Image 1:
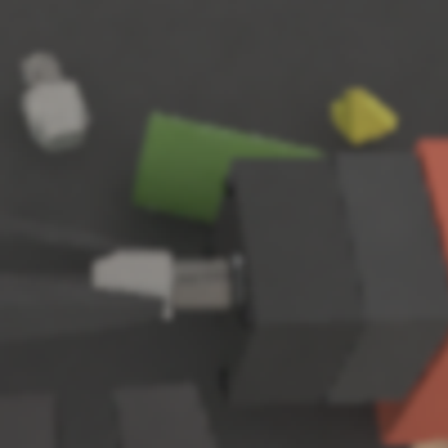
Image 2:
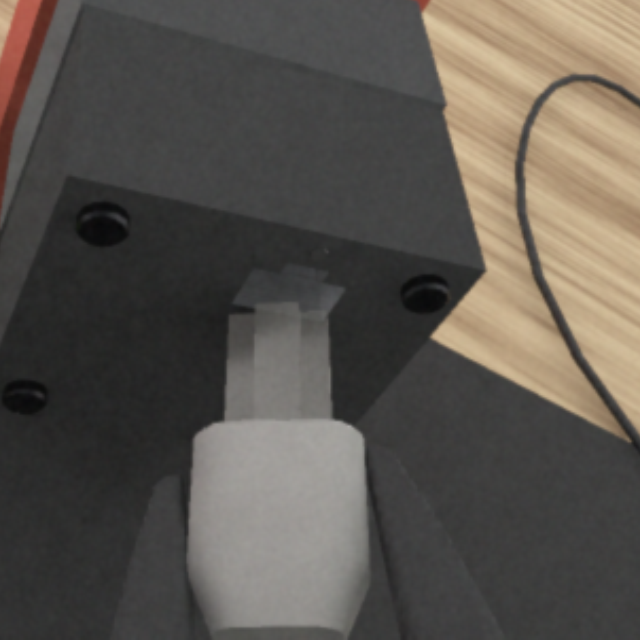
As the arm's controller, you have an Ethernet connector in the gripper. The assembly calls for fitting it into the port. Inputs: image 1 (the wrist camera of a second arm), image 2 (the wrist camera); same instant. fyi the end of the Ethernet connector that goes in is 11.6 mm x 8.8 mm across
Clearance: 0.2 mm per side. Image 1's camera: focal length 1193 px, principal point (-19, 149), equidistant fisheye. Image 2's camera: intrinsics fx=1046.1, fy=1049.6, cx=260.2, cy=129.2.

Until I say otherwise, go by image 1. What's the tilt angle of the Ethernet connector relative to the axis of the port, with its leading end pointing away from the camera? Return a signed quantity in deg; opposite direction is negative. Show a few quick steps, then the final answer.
If it were straight, the Ethernet connector would be seen about 79° from end-on
It's seen about 85° from end-on
Its rear end leans 85 - 79 = 6° away from the camera, so its leading end points toward the camera
Final answer: -6

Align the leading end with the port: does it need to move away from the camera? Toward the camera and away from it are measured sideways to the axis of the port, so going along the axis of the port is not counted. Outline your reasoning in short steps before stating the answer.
Image 1: leading end at (228, 283), port at (238, 276)
Image 2: leading end at (280, 326), port at (289, 296)
Let g be the gap along the axis, d the offset away from image 1's camera, and s the offset downward in image 1
s ≈ 1.7 mm
In image 1 it looks 2.7 mm out along the axis: 0.98 g + 0.21 d = 2.7
In image 2 it looks -1.4 mm across the axis (right is positive): -0.85 d + 0.53 s = -1.4
Solving: g = 2.2 mm, d = 2.7 mm
Final answer: no

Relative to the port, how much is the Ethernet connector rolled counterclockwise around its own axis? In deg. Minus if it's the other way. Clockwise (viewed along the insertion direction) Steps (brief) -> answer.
Across its leading end, its midline runs from (227, 297) to (228, 269)
Matched to the port, that would run from (226, 291) to (229, 274)
So it's rolled about 27° counterclockwise
Final answer: 27
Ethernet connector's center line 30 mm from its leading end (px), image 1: (113, 286)
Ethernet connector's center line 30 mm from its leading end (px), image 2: (278, 585)
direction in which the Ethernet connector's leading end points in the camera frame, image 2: [0.02, -0.74, 0.67]
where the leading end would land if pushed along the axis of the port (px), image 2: (278, 311)
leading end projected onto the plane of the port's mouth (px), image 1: (236, 283)
